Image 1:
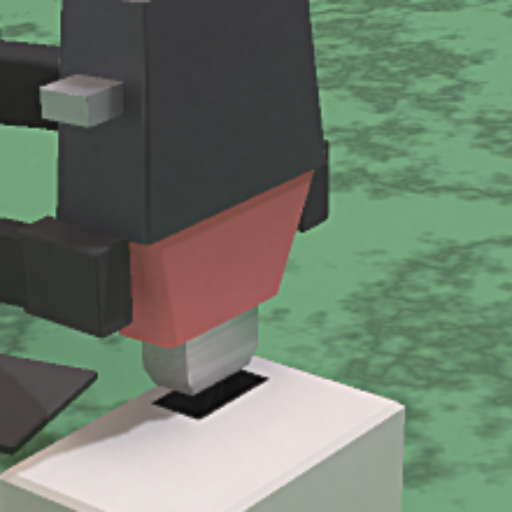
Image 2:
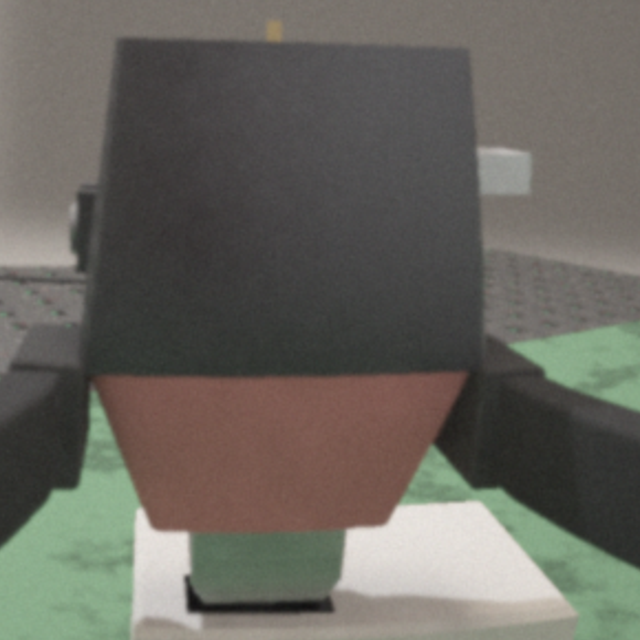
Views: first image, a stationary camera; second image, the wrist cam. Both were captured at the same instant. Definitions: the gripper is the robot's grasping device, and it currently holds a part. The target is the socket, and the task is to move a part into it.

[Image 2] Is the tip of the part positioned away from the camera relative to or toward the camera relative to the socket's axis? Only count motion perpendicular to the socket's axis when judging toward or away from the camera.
toward
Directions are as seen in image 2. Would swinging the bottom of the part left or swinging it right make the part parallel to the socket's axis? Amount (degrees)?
left, 1 degree
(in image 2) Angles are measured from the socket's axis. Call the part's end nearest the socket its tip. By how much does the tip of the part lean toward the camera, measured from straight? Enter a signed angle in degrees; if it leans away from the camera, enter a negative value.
-2°
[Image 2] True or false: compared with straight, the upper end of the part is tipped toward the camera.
True
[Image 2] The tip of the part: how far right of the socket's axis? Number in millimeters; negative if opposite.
+0.4
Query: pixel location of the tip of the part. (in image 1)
(202, 374)
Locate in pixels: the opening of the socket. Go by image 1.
(210, 390)
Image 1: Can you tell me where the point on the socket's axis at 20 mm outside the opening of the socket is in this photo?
(208, 306)
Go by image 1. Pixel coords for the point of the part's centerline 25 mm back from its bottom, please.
(197, 265)
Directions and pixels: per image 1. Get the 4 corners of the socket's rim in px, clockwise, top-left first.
(150, 403), (221, 362), (270, 378), (199, 420)
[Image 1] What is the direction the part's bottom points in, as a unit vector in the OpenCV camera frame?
[0.09, 0.86, 0.50]
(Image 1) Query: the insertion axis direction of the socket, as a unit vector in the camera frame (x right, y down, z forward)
[0.08, 0.84, 0.53]
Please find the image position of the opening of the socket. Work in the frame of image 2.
(257, 593)
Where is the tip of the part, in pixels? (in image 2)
(261, 583)
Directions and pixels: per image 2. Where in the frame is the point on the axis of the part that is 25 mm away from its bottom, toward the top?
(270, 448)
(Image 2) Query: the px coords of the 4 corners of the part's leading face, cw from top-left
(199, 568), (314, 565), (325, 598), (203, 602)
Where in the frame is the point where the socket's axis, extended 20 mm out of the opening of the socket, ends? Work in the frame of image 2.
(267, 488)
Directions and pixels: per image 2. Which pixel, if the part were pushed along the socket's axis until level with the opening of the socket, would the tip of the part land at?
(259, 600)
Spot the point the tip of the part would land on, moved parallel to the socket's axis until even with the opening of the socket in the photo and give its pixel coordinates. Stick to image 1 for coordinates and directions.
(202, 388)
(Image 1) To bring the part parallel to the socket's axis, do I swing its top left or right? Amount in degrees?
right, 1 degree
